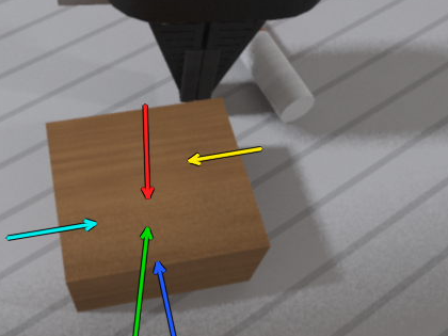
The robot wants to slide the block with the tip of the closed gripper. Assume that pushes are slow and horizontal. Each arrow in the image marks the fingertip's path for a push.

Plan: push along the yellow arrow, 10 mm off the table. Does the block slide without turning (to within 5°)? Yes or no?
No

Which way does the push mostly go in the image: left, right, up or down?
left

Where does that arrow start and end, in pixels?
From [260, 148] to [190, 160]
